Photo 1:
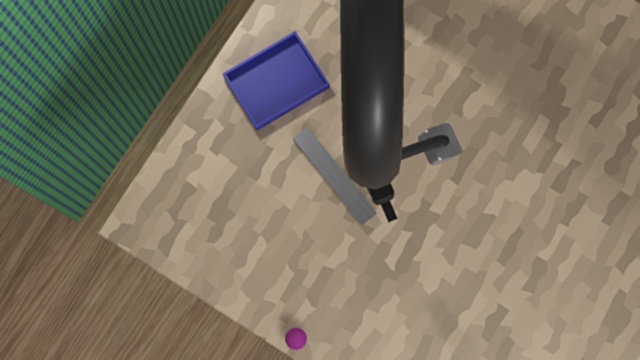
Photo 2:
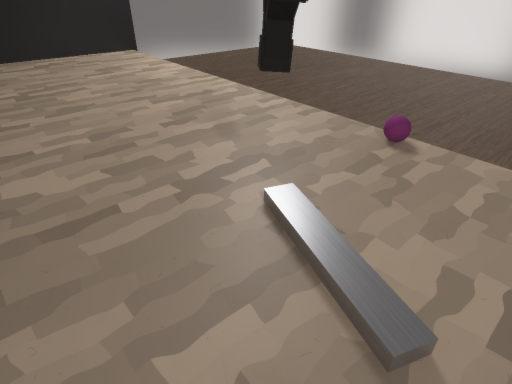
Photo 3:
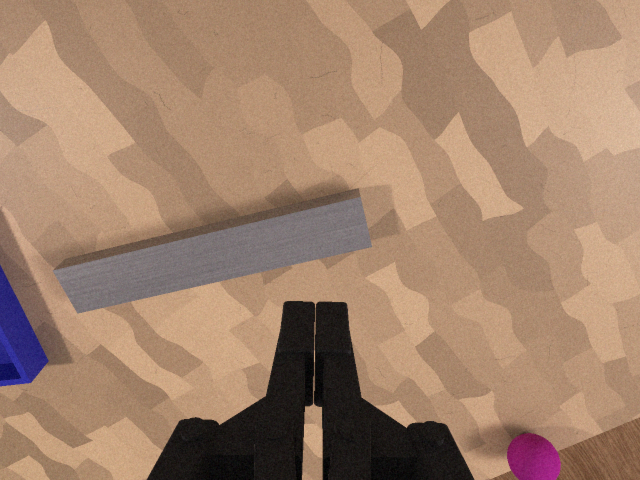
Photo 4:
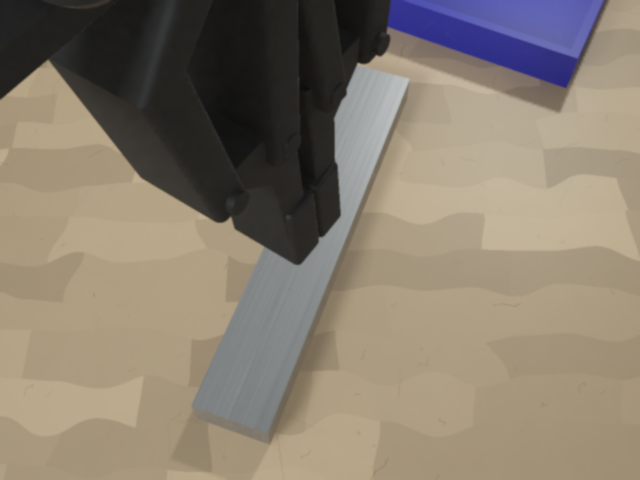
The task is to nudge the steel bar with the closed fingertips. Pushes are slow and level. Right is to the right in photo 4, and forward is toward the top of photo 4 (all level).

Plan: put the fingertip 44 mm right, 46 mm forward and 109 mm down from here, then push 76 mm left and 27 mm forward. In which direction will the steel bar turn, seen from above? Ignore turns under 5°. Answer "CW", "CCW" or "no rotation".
CW
